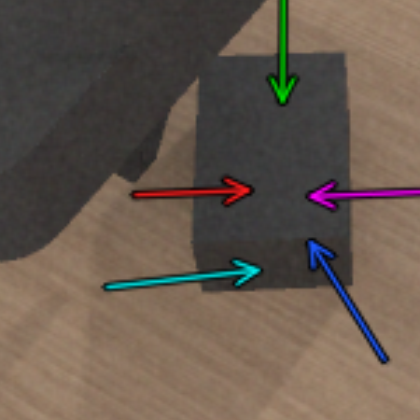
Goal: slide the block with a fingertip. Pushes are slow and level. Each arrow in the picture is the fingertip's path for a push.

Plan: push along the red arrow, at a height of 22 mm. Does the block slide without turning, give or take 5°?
No

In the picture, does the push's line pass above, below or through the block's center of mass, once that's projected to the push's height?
Below it

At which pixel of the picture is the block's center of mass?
[275, 169]

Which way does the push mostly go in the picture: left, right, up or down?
right

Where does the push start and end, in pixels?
From [134, 194] to [248, 190]
